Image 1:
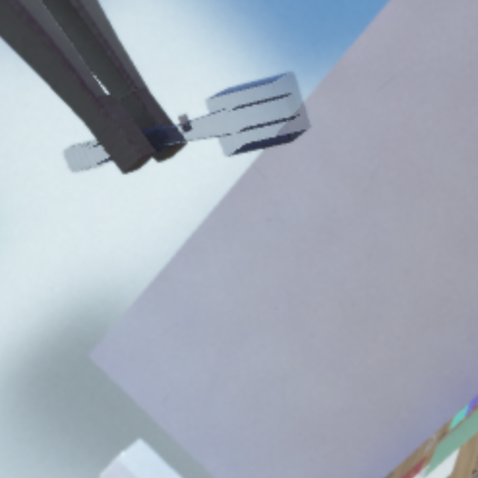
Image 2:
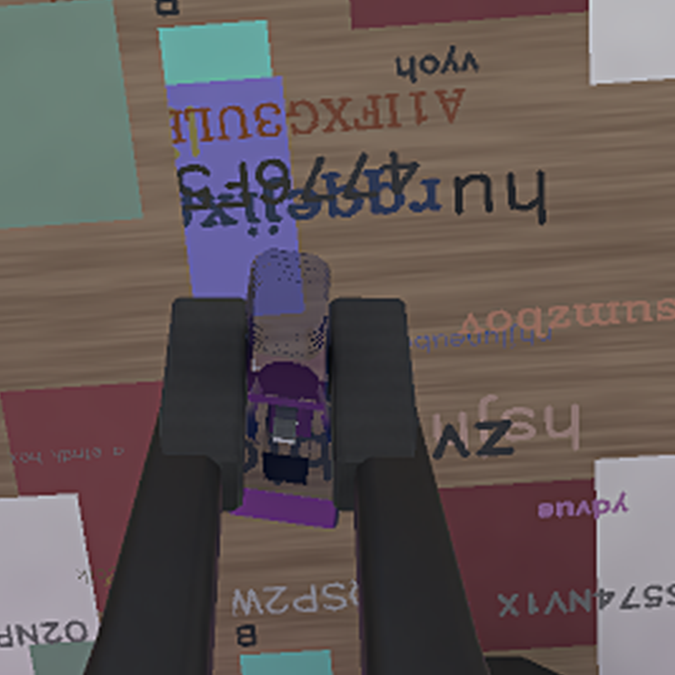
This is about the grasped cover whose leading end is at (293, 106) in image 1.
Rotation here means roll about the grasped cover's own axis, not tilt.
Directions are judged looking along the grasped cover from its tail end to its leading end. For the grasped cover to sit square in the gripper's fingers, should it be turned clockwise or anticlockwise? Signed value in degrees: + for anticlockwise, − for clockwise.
7

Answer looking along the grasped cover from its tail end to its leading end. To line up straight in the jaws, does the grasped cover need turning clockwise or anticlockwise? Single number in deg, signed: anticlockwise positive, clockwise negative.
7
